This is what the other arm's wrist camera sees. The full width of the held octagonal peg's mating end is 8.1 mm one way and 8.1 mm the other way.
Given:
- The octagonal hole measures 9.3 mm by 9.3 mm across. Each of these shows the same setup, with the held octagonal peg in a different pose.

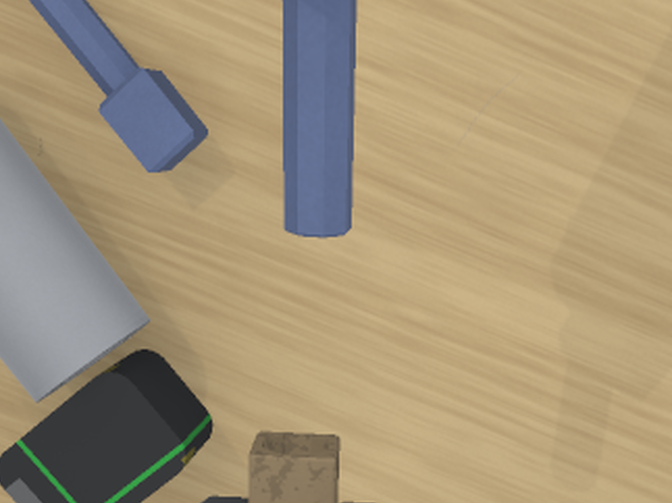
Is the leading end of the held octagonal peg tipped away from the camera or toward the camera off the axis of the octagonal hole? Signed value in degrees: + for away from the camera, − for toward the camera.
5.2
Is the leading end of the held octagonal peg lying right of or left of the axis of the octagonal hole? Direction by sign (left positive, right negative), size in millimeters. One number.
-2.3

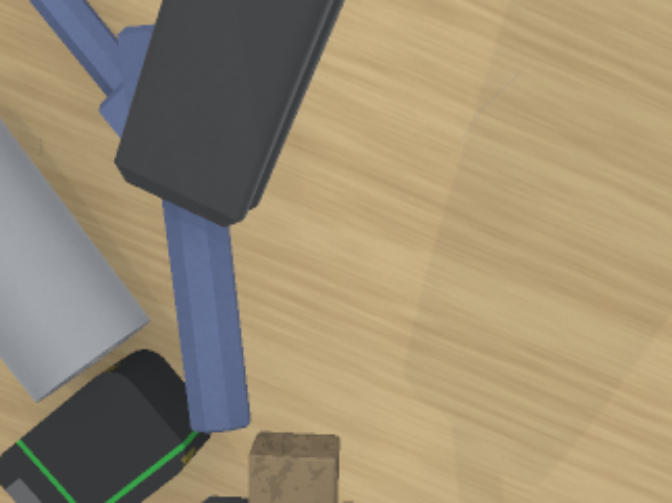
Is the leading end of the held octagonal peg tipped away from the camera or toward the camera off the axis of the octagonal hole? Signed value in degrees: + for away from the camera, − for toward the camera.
-6.8
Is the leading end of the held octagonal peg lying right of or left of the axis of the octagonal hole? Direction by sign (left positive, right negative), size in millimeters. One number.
10.5

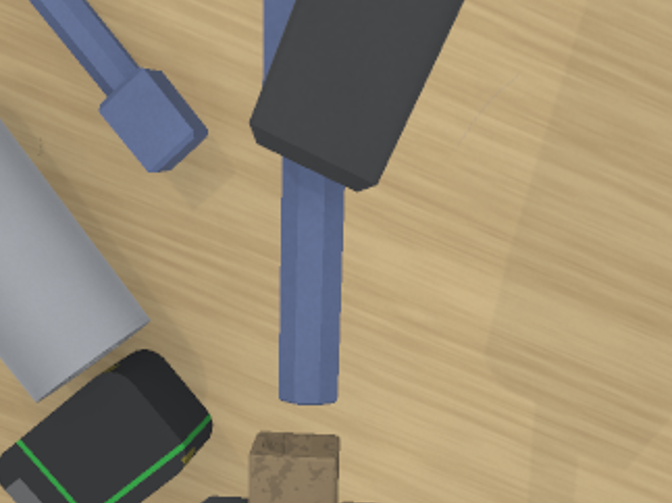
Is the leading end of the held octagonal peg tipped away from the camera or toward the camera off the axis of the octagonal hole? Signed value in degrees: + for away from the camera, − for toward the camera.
-2.9
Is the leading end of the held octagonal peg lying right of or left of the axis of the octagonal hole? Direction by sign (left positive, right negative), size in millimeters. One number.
-1.6

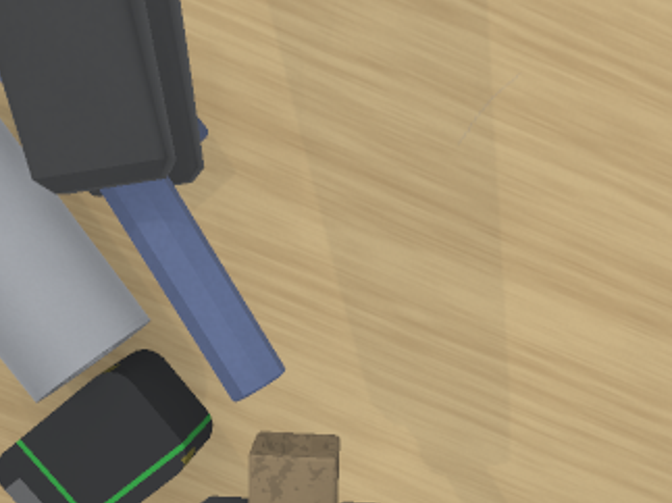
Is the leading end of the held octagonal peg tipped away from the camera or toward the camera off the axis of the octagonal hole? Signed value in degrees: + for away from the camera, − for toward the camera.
-8.9
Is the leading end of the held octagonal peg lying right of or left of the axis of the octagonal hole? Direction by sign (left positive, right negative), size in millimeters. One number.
5.0

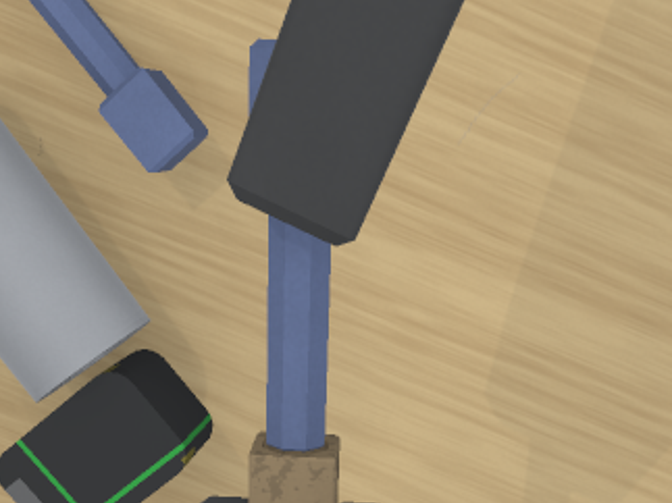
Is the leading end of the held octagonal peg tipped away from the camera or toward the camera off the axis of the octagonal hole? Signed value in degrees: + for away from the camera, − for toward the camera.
0.0
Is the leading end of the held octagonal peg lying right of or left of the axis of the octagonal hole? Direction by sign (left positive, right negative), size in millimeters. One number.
0.0

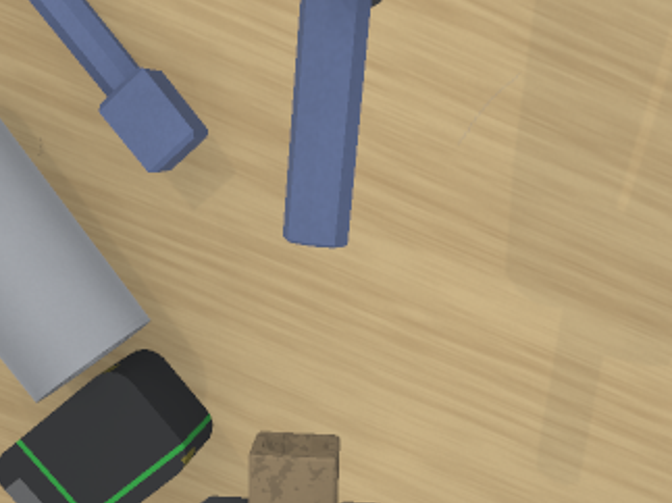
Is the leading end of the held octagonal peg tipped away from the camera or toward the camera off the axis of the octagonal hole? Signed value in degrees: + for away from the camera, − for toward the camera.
0.4
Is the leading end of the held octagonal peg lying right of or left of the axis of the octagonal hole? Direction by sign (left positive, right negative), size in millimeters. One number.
-1.9

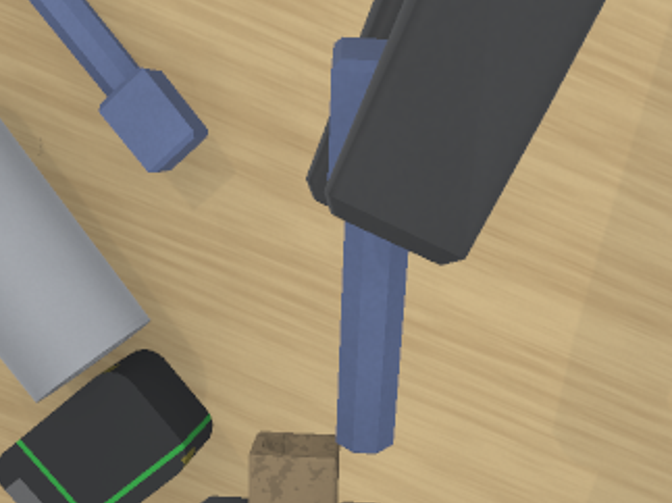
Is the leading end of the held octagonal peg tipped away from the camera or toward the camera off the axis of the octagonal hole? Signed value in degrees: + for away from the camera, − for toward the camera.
15.5
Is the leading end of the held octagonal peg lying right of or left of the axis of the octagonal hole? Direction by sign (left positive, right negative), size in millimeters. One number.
-9.7

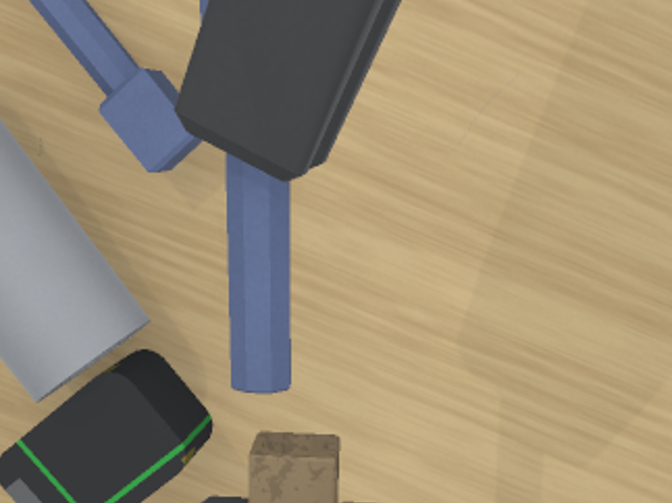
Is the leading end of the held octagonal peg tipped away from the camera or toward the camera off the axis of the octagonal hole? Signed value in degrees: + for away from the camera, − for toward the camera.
-2.0
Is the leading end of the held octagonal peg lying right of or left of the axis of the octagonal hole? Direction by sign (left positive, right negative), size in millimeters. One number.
5.0
